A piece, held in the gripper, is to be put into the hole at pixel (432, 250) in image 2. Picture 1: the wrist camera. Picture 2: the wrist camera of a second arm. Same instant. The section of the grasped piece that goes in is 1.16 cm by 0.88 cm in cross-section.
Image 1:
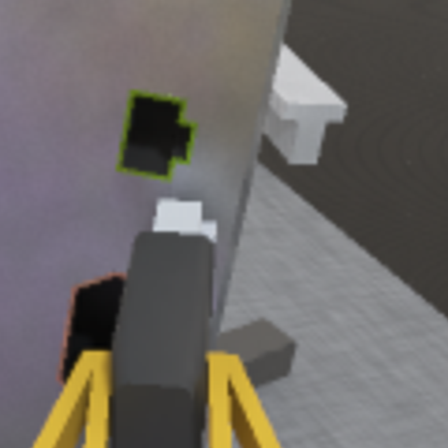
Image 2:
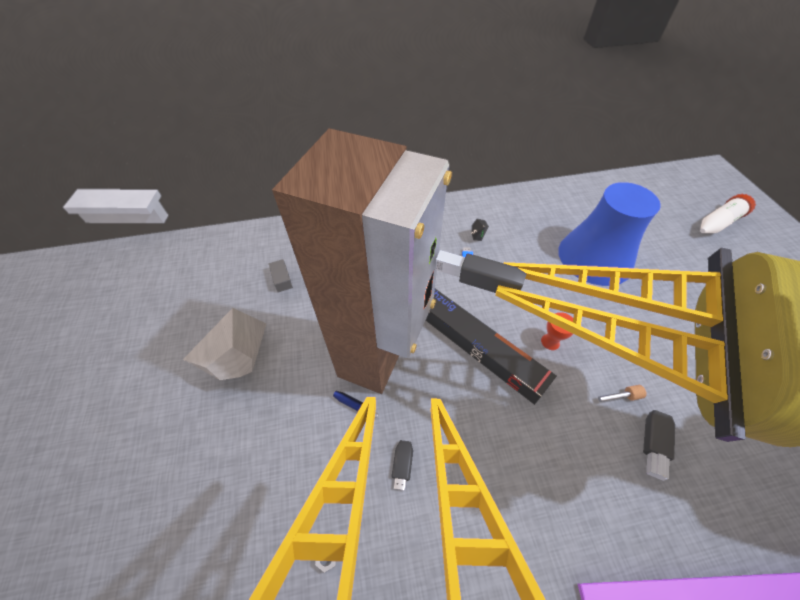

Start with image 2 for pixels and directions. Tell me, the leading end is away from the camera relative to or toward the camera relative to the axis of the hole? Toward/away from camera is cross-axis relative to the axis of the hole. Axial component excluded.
Away
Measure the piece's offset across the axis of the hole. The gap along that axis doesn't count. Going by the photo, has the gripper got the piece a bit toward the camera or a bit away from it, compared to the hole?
A bit away from the camera, 15.5 mm.
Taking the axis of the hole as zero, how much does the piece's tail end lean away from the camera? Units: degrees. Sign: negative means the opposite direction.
0.0
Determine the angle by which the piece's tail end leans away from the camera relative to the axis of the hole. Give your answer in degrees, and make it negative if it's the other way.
0.0
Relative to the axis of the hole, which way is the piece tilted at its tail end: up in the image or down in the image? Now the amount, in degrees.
0.0°
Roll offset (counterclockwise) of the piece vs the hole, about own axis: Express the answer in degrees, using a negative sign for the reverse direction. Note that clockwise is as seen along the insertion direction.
8.6
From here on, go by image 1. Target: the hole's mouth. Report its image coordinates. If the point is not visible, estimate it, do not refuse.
(151, 135)
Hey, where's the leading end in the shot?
(179, 234)
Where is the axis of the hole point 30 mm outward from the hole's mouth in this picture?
(130, 229)
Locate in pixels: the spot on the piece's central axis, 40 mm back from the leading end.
(159, 390)
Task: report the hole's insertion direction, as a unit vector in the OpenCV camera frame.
[0.09, -0.32, 0.94]
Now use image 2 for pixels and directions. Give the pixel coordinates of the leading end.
(437, 260)
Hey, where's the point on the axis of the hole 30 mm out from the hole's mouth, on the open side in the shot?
(487, 266)
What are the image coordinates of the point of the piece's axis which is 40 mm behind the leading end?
(506, 280)
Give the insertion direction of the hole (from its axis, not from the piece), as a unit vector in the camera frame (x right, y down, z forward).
[-0.93, -0.30, 0.22]
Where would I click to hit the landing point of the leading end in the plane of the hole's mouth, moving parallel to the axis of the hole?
(434, 259)
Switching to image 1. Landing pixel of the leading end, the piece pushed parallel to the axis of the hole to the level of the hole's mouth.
(180, 228)
